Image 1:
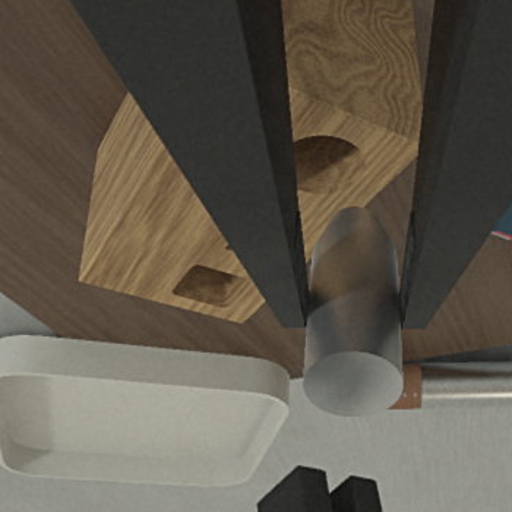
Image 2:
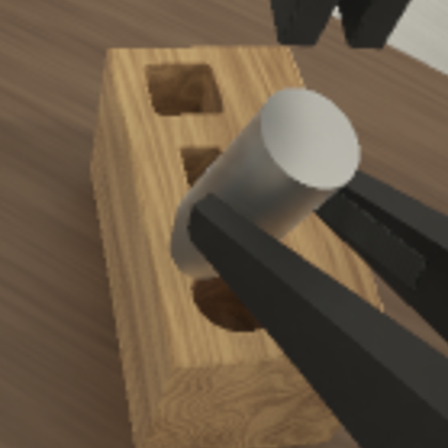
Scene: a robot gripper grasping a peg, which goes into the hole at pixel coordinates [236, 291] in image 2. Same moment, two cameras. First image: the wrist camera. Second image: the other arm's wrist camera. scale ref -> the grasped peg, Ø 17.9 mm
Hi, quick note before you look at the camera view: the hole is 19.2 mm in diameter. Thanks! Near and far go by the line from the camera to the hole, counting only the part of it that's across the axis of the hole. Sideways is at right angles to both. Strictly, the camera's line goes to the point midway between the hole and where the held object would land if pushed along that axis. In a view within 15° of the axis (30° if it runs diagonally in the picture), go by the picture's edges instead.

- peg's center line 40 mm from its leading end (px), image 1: (353, 363)
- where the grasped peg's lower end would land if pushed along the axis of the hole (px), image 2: (186, 282)
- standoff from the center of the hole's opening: 10.9 mm
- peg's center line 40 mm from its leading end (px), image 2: (294, 153)
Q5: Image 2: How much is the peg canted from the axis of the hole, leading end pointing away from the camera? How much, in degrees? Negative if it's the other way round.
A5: 6
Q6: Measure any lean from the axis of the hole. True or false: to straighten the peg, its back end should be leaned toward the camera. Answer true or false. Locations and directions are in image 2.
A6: false
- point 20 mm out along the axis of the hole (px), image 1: (323, 242)
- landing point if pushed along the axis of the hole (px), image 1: (353, 188)
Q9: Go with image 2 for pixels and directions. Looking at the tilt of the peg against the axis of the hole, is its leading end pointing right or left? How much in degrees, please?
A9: left, 16 degrees
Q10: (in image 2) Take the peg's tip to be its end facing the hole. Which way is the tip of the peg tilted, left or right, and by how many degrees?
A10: Left, 16 degrees
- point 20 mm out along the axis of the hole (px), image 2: (259, 233)
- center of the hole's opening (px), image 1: (321, 166)
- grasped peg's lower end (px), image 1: (354, 228)
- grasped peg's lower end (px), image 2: (196, 251)
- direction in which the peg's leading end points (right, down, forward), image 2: [-0.20, 0.43, 0.88]
